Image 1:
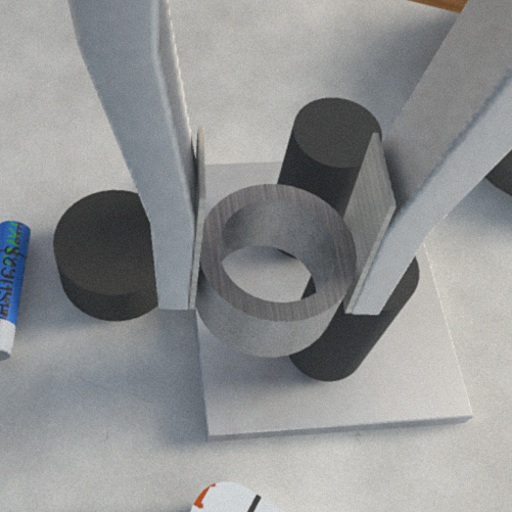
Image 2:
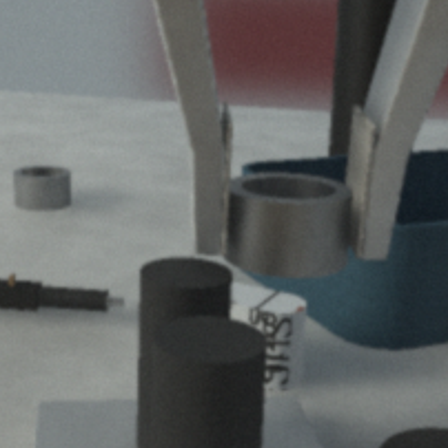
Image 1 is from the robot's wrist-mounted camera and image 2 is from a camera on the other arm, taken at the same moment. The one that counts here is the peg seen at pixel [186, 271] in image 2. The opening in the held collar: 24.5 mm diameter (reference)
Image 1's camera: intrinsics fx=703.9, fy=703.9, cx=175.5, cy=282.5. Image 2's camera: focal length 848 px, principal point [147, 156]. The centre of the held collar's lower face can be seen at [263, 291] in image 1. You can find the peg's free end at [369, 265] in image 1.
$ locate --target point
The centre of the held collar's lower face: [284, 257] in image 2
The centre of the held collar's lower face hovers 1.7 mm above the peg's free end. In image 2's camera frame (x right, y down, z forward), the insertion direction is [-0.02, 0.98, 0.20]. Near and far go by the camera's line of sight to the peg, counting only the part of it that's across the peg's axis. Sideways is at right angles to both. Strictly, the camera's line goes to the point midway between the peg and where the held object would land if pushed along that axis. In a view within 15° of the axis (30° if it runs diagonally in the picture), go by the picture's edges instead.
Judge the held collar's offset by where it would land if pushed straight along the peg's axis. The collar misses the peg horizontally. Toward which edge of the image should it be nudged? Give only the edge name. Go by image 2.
left
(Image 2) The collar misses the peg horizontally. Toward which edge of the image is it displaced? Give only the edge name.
right
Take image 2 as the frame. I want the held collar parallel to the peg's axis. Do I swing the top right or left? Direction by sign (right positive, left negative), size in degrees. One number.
0
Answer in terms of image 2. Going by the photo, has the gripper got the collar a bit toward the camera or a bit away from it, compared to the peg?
A bit away from the camera, 11.0 mm.
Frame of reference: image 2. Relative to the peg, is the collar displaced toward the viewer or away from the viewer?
Away from the viewer
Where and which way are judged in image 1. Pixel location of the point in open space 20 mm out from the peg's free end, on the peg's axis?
[396, 220]
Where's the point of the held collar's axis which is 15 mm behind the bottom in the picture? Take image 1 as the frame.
[274, 259]
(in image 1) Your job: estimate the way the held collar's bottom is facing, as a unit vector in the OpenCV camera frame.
[-0.04, 0.46, 0.89]
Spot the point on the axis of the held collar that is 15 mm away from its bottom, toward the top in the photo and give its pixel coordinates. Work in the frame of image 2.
[287, 202]
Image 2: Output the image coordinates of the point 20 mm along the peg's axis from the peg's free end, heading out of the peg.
[188, 196]
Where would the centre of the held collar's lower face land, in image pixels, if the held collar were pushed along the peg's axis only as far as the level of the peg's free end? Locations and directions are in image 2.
[283, 263]
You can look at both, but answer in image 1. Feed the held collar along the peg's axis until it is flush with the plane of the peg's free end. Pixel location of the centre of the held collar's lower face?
[262, 294]
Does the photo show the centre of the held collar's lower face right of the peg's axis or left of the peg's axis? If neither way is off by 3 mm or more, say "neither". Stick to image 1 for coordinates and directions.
Left
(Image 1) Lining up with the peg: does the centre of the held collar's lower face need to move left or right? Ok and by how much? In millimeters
Right, 19.9 mm
